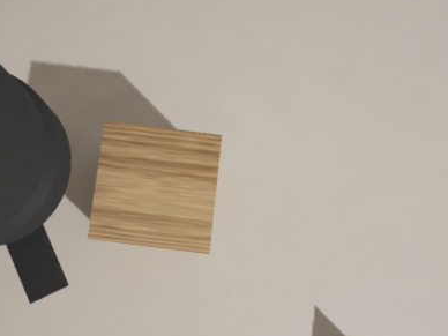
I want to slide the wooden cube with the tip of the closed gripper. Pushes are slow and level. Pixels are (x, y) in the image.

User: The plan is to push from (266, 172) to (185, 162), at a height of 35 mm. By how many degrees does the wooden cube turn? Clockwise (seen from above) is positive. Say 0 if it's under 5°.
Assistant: -25
